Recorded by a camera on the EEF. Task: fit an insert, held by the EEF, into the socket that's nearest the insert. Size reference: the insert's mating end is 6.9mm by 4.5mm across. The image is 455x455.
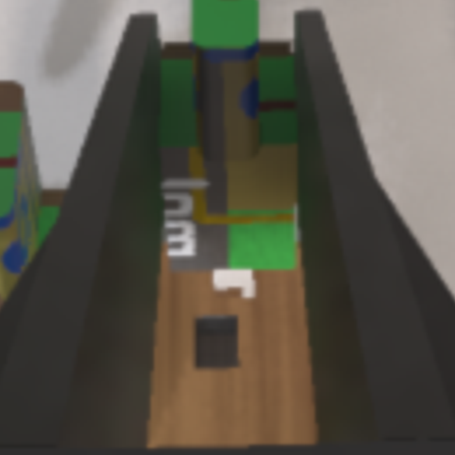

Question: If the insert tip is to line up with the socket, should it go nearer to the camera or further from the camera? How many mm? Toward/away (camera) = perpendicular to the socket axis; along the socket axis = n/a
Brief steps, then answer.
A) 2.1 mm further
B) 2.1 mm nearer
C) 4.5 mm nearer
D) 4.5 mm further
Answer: Tip at (233, 276), socket at (216, 341)
Gap along the axis ≈ 7.4 mm
Pushed straight in, it lands at (234, 310)
Its miss has a component of 30.5 px further from the camera
Scale that way ≈ 6.76 px/mm
Offset = 30.5 / 6.76 = 4.5 mm
Final answer: C

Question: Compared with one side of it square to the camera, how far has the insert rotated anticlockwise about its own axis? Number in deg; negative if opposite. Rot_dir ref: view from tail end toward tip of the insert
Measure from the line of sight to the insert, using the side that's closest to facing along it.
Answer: -1

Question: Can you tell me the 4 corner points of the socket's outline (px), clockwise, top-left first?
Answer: (196, 317), (236, 316), (237, 366), (196, 367)

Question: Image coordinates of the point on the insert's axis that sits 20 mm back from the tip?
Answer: (230, 173)

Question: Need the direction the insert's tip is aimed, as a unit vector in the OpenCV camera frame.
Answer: [-0.01, 0.66, 0.75]

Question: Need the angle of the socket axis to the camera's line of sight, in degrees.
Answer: 32

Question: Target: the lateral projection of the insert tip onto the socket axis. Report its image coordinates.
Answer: (214, 308)
